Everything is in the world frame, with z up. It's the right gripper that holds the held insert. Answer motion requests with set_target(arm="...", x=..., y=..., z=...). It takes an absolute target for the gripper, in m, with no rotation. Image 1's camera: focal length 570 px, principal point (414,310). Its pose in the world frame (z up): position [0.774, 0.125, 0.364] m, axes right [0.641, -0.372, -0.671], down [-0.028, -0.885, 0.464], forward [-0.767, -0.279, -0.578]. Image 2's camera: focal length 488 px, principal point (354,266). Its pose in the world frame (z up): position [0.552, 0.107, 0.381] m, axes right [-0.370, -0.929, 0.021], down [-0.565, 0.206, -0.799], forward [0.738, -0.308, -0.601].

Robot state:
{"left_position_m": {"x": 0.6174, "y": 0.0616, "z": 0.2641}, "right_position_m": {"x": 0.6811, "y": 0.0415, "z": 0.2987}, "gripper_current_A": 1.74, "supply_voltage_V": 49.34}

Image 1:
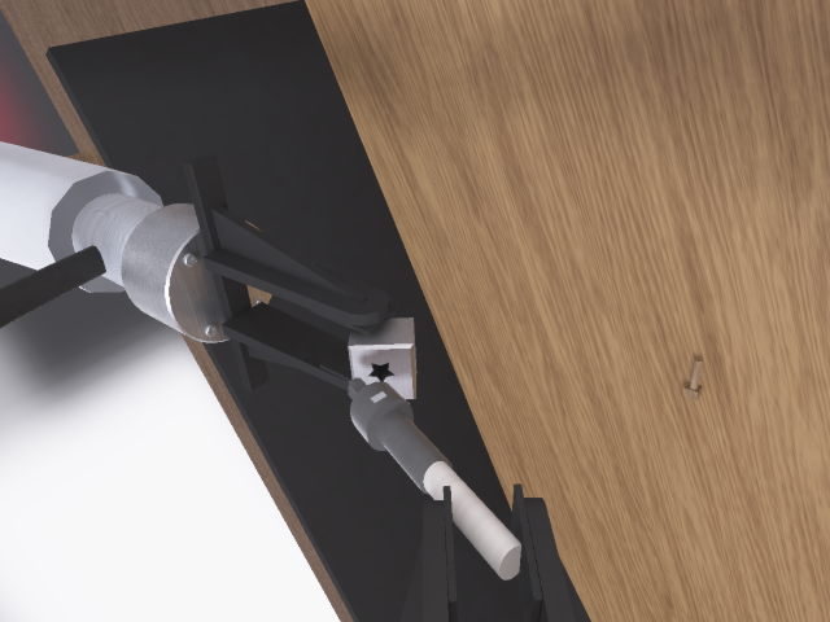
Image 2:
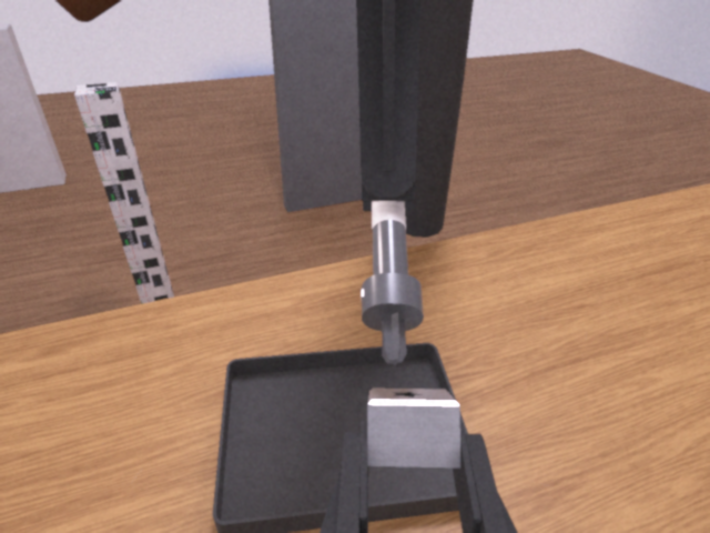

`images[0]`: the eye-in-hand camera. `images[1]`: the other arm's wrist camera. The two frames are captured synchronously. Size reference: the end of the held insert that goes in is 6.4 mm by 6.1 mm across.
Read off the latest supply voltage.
49.34 V
